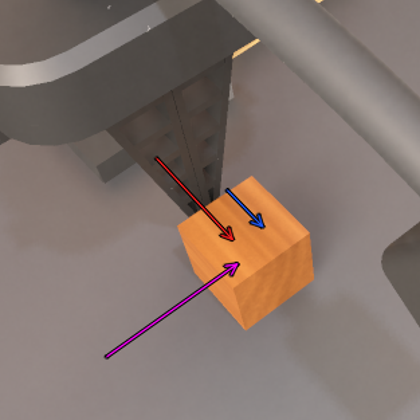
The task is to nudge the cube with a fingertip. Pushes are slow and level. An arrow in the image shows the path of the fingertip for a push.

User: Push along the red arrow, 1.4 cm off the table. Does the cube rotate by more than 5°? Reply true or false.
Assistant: false
